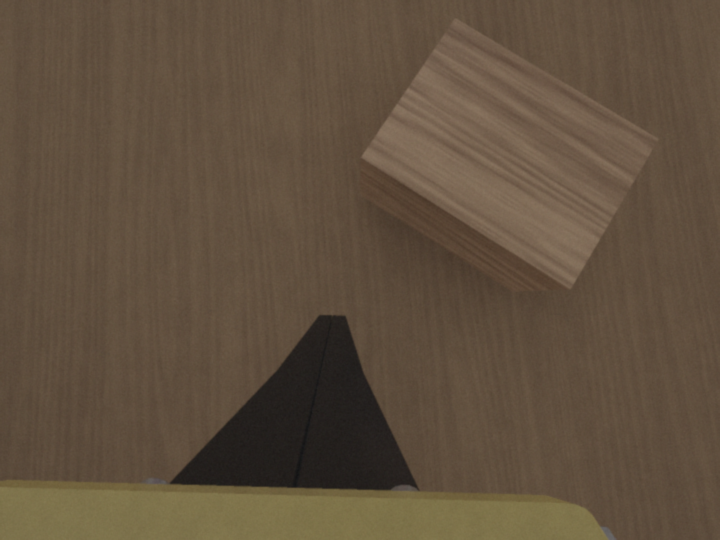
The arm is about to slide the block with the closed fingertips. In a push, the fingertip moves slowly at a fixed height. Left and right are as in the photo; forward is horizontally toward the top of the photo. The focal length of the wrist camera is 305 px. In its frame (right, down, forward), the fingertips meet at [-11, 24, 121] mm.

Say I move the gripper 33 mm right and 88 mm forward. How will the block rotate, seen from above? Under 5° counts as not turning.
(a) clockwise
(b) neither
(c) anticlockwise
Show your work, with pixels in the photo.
The push goes from [332, 330] to [412, 120].
In the photo, it goes mostly up.
The center of mass is at [487, 171]. Projected to the push's height, it's at [483, 174].
The push's line passes left of the center of mass.
Pushing up, left of the center of mass, turns it clockwise.
Answer: a
